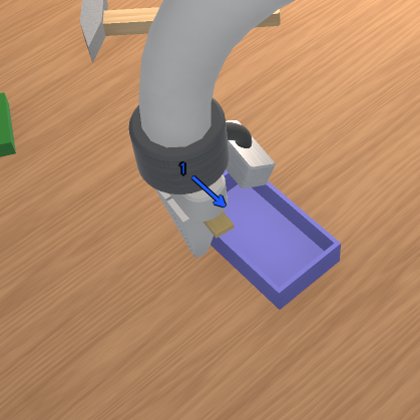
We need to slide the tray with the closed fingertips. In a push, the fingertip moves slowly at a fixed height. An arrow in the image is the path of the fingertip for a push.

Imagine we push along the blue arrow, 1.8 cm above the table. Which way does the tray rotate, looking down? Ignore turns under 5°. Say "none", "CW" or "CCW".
none
